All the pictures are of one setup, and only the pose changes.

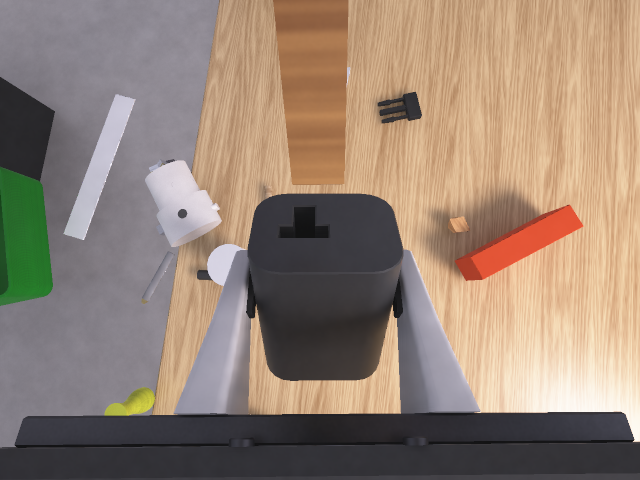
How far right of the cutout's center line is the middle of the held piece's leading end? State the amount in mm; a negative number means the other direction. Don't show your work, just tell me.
4
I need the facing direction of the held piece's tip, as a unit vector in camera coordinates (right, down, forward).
[0.03, 0.70, 0.72]

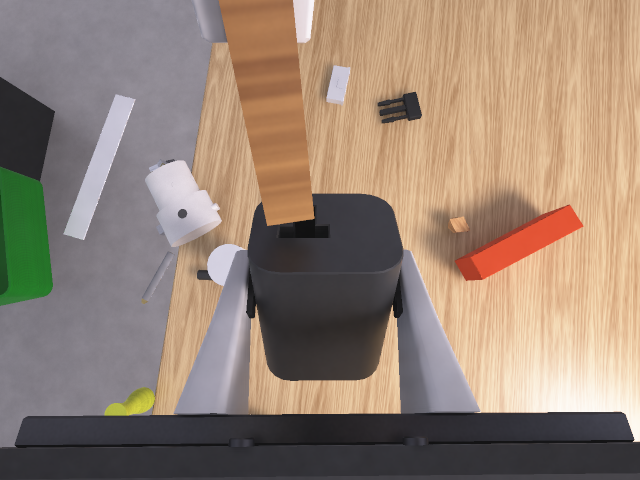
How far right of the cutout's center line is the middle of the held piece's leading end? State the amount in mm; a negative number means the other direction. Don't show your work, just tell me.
-4
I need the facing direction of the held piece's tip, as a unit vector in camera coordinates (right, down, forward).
[0.06, 0.73, 0.69]

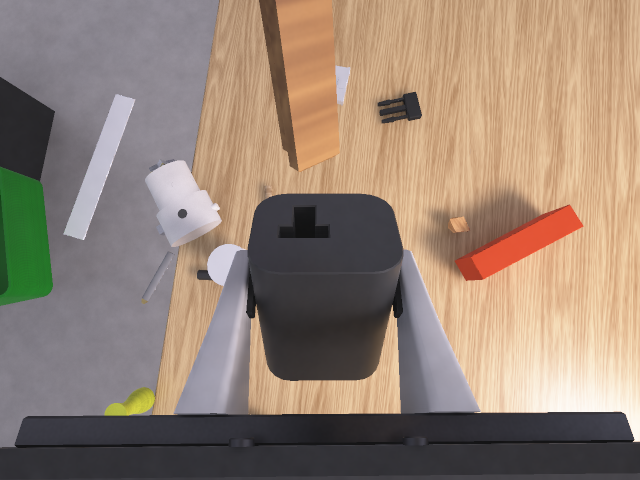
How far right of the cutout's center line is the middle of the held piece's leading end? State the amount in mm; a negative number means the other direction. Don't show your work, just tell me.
1
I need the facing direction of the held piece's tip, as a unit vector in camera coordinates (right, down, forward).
[0.08, 0.76, 0.65]

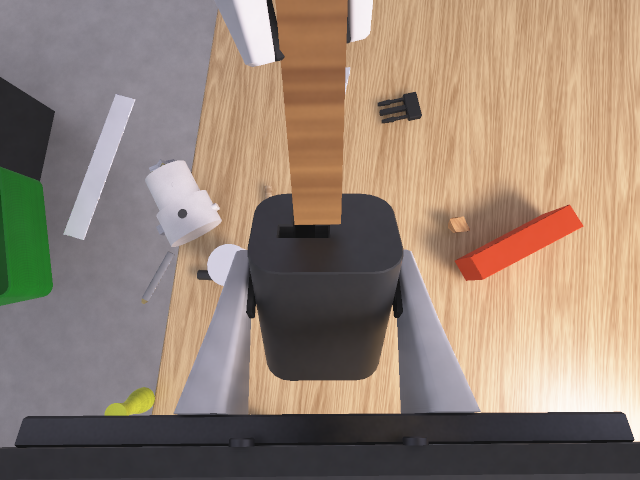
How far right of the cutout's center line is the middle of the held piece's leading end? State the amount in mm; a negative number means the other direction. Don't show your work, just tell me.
4
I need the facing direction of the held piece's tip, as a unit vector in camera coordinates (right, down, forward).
[0.02, 0.72, 0.69]

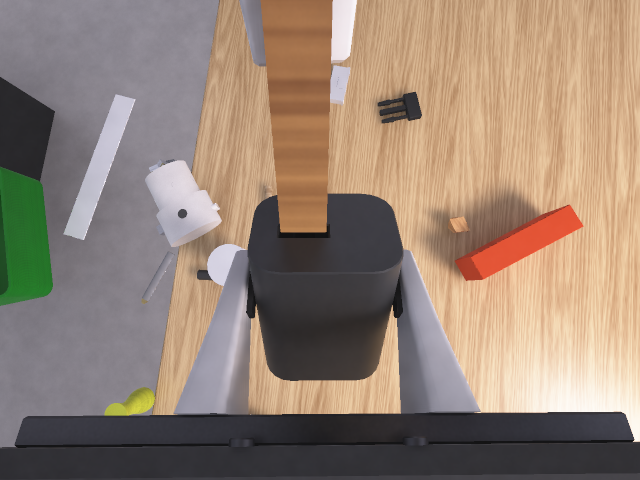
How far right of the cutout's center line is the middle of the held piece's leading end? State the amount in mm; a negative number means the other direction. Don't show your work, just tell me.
0
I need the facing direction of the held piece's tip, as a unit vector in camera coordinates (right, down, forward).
[-0.01, 0.73, 0.68]
